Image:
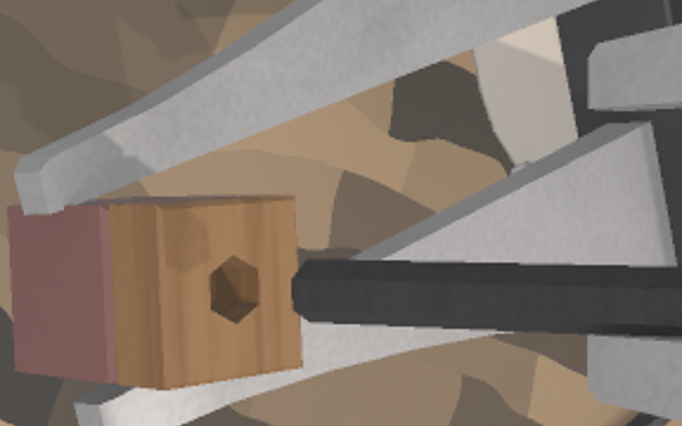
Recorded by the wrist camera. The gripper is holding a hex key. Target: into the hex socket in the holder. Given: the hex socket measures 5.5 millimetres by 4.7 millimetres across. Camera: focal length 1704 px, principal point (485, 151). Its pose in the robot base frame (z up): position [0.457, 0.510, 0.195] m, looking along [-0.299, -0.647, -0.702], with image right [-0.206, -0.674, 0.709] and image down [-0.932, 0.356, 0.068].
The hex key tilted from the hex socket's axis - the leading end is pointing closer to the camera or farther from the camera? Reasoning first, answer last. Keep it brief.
If it were straight, the hex key would be seen about 39° from end-on
It's seen about 55° from end-on
Its rear end leans 55 - 39 = 16° farther from the camera, so its leading end points closer to the camera
Final answer: Closer
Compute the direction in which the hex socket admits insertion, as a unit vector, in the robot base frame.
[-0.09, 0.03, -1.00]
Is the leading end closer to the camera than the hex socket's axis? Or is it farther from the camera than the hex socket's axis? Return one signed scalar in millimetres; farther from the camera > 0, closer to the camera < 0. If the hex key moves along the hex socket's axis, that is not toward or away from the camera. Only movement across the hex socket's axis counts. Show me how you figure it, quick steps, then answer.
Leading end at (305, 290), hex socket at (234, 289)
Gap along the axis ≈ 6.7 mm
Pushed straight in, it lands at (252, 287)
Its miss has a component of 17.4 px farther from the camera
Scale that way ≈ 10.22 px/mm
Offset = 17.4 / 10.22 = 1.7 mm
Final answer: 1.7
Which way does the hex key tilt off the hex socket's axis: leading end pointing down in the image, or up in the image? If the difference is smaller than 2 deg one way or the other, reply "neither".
neither
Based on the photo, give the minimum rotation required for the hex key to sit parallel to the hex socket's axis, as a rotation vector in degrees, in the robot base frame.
[-15, 6, 2]
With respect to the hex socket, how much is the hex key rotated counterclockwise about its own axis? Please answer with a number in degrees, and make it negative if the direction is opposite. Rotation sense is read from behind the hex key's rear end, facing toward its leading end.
2
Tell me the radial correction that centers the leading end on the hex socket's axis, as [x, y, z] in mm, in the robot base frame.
[0.6, 1.6, 0.0]
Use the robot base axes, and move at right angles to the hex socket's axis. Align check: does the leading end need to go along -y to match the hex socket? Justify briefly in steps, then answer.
Move down in the image ≈ 0.2 mm, along [-0.89, 0.45, 0.09]
Move farther from the camera ≈ -1.7 mm, along [-0.45, -0.89, 0.02]
y: 0.2 × 0.45 + -1.7 × -0.89 = 1.6 mm
Final answer: No
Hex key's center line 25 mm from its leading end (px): (602, 300)
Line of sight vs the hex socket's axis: 37 deg
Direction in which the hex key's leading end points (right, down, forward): [-0.88, 0.01, 0.48]
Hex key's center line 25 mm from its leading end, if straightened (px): (543, 303)
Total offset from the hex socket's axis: 1.7 mm
